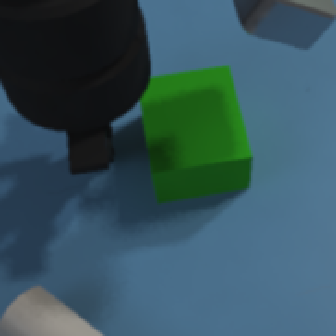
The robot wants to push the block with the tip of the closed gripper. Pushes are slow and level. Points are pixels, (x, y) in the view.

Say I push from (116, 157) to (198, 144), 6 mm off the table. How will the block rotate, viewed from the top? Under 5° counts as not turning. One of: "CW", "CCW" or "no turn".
no turn
